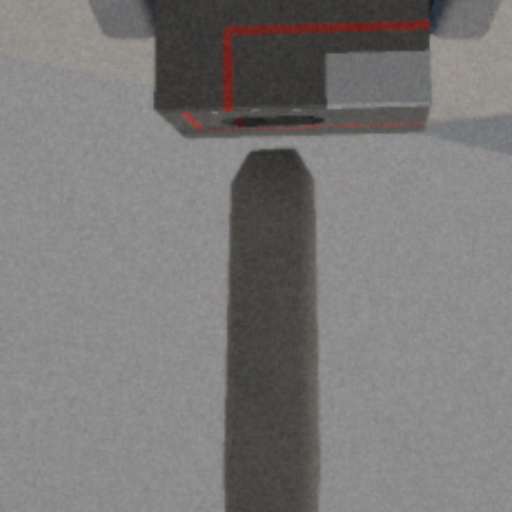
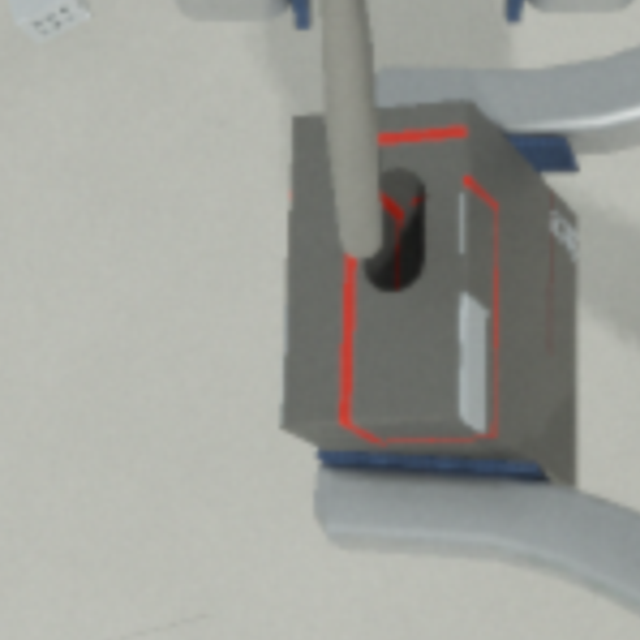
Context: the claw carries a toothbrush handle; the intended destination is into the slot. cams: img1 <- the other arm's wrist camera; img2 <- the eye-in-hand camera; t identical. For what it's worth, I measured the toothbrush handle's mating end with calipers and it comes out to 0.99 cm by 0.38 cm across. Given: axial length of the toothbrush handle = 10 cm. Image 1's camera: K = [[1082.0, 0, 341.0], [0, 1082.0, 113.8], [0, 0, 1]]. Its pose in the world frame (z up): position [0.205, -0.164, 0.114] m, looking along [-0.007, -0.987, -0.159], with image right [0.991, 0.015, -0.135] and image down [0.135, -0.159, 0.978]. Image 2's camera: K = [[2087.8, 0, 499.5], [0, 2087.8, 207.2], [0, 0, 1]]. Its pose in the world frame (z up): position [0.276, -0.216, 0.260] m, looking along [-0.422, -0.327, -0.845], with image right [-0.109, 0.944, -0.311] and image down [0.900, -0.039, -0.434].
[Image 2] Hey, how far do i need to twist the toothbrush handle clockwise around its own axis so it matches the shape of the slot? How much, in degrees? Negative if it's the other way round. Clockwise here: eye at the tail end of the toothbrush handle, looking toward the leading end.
3
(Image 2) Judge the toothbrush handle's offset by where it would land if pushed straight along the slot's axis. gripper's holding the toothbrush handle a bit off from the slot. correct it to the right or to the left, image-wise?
to the right
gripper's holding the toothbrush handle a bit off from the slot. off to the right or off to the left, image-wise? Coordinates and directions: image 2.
to the left
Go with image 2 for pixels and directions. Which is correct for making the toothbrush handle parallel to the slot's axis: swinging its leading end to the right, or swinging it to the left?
right
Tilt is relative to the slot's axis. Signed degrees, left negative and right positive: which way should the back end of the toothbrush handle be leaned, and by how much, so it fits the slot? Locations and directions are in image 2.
-19°
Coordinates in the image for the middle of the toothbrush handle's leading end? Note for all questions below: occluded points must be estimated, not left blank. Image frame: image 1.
(272, 153)
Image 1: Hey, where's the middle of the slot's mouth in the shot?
(273, 121)
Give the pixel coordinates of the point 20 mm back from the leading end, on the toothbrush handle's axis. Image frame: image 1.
(272, 314)
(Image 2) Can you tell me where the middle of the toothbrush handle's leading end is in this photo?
(361, 218)
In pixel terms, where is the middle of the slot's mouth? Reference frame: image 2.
(394, 230)
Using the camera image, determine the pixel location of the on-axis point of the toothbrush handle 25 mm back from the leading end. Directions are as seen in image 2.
(353, 134)
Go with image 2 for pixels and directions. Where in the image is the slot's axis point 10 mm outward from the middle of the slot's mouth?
(356, 198)
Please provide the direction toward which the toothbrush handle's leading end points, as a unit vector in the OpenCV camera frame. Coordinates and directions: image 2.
[-0.04, 0.28, 0.96]
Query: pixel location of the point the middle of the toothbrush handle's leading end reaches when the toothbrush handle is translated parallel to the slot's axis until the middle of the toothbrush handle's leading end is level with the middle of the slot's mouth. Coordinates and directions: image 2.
(374, 229)
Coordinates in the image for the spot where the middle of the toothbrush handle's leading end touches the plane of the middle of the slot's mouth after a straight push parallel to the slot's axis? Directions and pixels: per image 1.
(272, 124)
